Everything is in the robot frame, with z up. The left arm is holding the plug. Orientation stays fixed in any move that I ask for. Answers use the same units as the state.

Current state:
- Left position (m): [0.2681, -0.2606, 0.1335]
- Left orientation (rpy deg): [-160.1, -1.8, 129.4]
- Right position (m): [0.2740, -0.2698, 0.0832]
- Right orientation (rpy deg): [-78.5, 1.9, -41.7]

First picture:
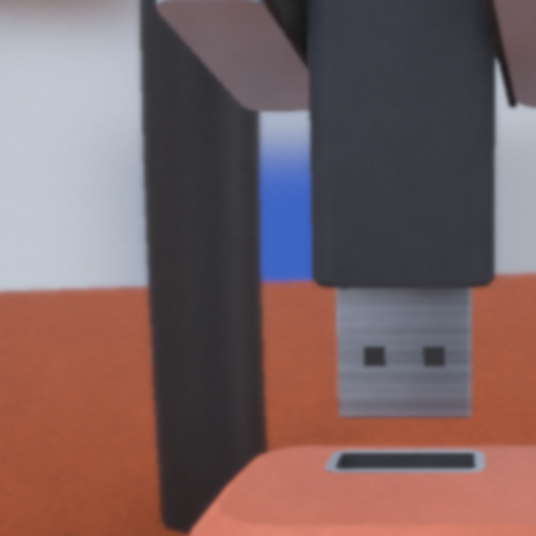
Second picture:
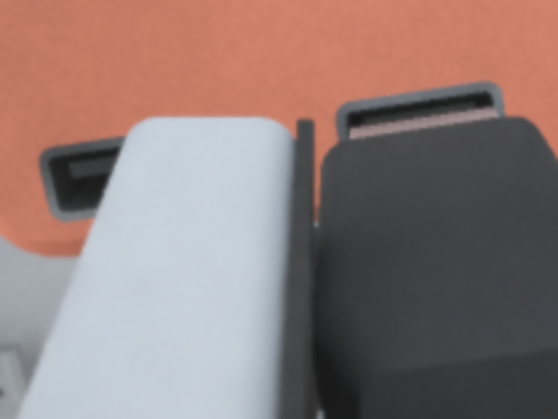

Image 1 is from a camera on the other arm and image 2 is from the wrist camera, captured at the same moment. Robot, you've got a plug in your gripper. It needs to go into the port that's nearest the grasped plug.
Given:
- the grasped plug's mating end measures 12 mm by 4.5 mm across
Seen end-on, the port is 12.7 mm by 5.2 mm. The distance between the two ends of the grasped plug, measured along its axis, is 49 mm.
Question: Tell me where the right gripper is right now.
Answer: [0.2740, -0.2698, 0.0832]
